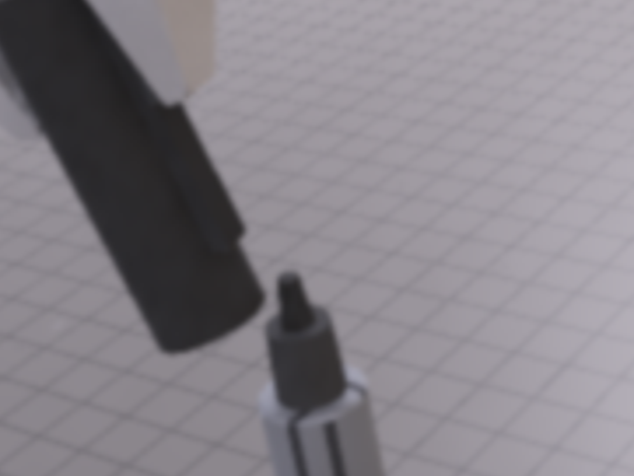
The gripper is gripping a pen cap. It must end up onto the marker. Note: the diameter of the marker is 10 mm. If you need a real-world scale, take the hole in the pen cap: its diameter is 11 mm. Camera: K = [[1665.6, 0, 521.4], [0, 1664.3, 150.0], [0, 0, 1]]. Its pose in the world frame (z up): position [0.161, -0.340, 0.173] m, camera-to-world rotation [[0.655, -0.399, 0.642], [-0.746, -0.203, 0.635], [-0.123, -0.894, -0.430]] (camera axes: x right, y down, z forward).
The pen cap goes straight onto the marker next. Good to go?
Not yet. Tilt the pen cap's upper end 14° right and 11° closer to the camera, pivoting on its lower end. Move the pen cap 10.2 mm right and 11.9 mm farther from the camera. Then push it straight on.
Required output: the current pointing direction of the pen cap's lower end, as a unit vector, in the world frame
[0.09, -0.29, -0.95]
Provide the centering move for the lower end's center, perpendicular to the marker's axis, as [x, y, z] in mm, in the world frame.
[15.2, 4.1, 0.0]
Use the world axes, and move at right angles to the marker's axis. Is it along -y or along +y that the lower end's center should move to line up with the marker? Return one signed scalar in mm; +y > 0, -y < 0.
4.1
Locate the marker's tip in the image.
x=287, y=276
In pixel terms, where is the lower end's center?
x=213, y=323
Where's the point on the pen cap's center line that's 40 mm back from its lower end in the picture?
x=60, y=29
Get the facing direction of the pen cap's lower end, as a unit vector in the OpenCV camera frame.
[0.39, 0.88, 0.29]
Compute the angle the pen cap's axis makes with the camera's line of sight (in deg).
73°
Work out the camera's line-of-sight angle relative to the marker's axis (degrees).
62°
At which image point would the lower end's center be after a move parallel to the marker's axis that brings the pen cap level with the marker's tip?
x=217, y=340
